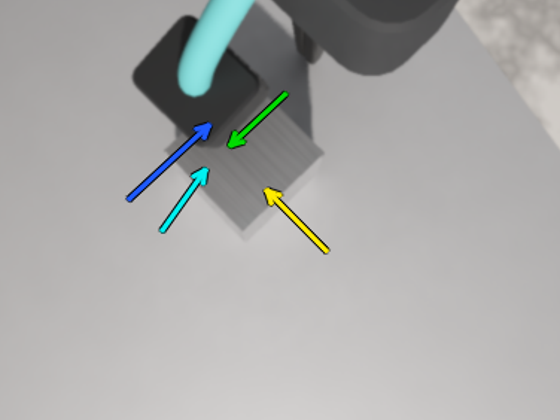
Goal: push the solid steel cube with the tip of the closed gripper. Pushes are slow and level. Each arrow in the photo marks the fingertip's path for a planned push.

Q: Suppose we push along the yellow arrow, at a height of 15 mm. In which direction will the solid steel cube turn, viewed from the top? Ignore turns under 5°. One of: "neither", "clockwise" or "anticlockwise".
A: neither
